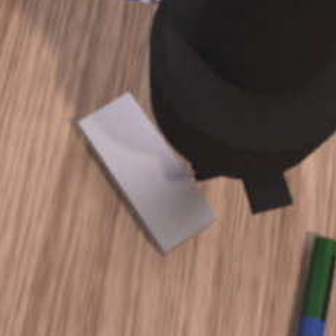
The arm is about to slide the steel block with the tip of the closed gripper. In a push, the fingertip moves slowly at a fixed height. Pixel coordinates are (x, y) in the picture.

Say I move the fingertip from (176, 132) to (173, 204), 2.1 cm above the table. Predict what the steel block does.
It slides, and turns clockwise by about 20° (seen from above).

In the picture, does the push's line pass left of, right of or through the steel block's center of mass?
Right of it
